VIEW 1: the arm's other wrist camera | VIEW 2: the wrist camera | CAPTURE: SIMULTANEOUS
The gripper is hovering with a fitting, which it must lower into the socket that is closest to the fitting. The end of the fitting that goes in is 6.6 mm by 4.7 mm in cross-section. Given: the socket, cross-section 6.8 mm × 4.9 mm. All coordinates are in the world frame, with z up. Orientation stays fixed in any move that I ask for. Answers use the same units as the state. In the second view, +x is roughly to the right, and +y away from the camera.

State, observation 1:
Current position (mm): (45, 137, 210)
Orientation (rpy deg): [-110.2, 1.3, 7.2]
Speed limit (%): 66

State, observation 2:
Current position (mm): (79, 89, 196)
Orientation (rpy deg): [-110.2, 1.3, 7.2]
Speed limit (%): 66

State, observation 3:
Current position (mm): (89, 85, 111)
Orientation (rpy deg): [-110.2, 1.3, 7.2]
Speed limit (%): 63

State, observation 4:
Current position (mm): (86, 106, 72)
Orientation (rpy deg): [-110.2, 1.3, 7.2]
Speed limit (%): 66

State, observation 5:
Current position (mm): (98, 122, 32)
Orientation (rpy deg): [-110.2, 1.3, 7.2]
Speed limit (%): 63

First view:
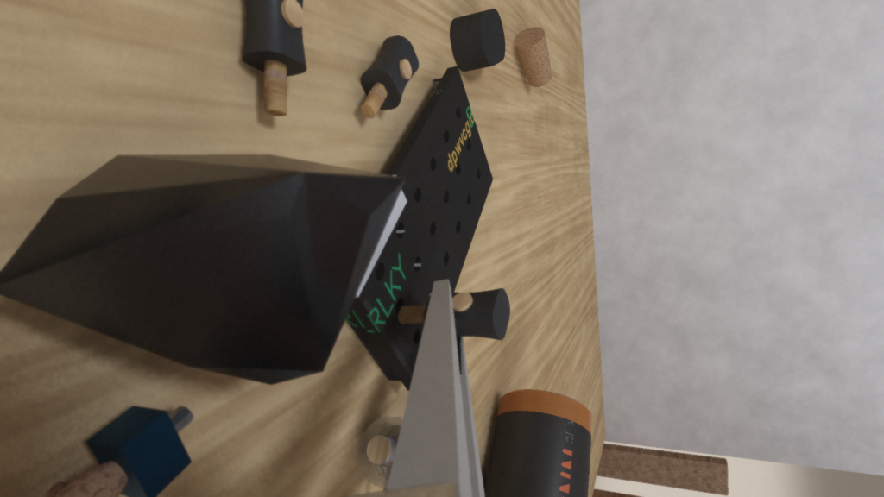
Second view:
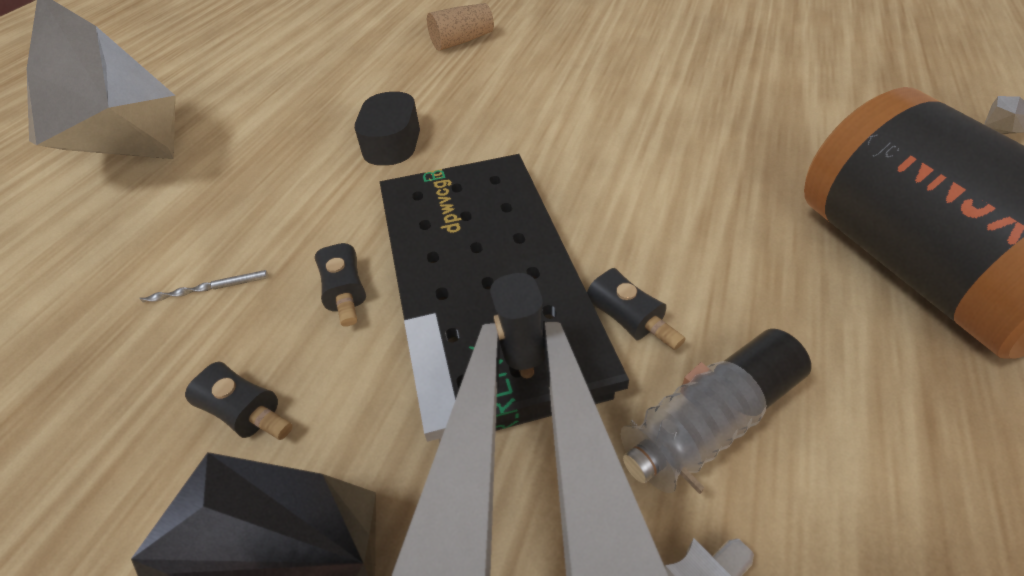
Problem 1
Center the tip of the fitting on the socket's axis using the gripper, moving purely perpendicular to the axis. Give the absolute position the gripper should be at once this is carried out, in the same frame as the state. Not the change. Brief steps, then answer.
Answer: Now at (98, 122, 32)
Move by (-3, 0, 0)
x: 98 - 3 = 95
y: 122 + 0 = 122
z: 32 + 0 = 32
So: (95, 122, 32)
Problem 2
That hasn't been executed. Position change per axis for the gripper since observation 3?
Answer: (9, 37, -79)
